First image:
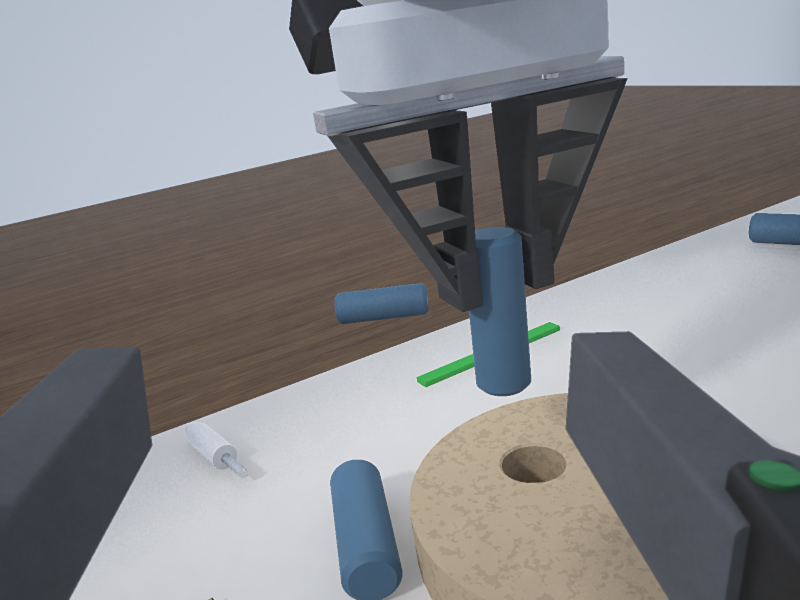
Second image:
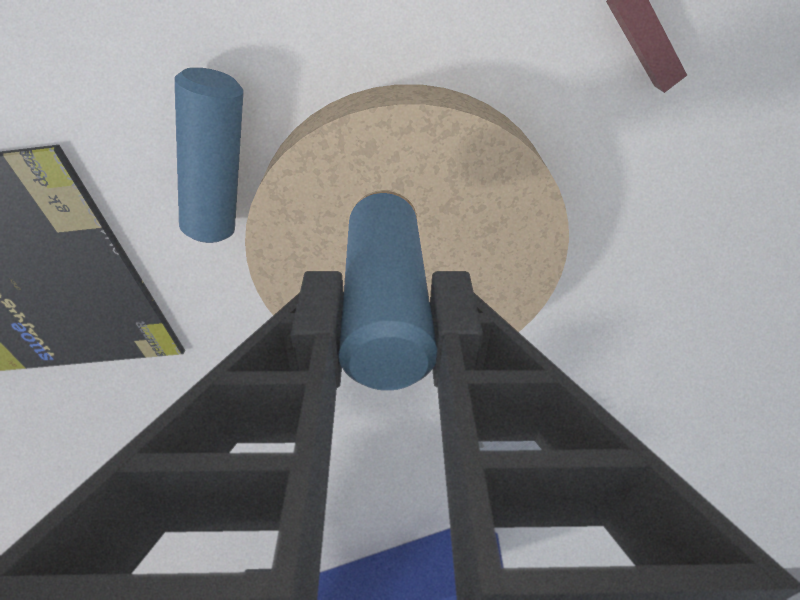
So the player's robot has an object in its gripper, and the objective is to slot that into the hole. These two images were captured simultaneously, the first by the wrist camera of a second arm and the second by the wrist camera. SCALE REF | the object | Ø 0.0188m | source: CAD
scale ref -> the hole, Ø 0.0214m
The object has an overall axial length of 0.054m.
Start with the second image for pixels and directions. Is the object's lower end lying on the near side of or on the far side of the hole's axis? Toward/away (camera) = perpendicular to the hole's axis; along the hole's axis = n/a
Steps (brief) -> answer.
The second image: tip at (382, 220), hole at (385, 221)
The first image: tip at (504, 386), hole at (533, 462)
Let g be the gap along the axis, d the offset away from the second image's camera, and s the offset to the right in the second image
s ≈ -0.7 mm
In the second image it looks -0.1 mm out along the axis: 0.52 g + 0.86 d = -0.1
In the first image it looks 25.6 mm out along the axis: 0.82 g - 0.49 d + 0.29 s = 25.6
Solving: g = 23.1 mm, d = -14.1 mm
Final answer: Near side
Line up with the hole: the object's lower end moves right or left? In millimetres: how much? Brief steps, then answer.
Tip at (382, 220), hole at (385, 221)
Gap along the axis ≈ 23.1 mm
Pushed straight in, it lands at (383, 182)
Its miss has a component of 2.2 px left
Scale that way ≈ 3.06 px/mm
Offset = 2.2 / 3.06 = 0.7 mm
Final answer: 0.7 mm right
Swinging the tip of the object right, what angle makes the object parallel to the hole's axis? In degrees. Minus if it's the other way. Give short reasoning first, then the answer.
Tip at (382, 220)
50 mm back along its center line: (388, 349)
If it were straight, that would be at (381, 354)
The difference has a component of 7.1 px right
At about 5.13 px/mm, that's 7.1 / 5.13 = 1.4 mm
Its back end leans asin(1.4 / 50) = 2° that way, so its tip points left
Final answer: 2
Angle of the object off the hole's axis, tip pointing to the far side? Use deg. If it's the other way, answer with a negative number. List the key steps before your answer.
If it were straight, the object would be seen about 31° from end-on
It's seen about 30° from end-on
Its back end leans 31 - 30 = 1° to the near side, so its tip points to the far side
Final answer: 1
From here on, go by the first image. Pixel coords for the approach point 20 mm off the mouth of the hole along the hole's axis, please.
(529, 410)
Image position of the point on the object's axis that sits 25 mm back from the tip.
(498, 318)
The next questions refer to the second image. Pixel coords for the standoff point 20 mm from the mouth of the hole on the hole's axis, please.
(385, 255)
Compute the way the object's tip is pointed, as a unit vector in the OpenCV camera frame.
[-0.05, -0.63, 0.77]
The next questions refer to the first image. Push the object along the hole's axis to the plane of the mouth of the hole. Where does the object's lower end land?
(509, 443)
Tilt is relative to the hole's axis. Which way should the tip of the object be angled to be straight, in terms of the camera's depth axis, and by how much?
Away from the camera, 2°
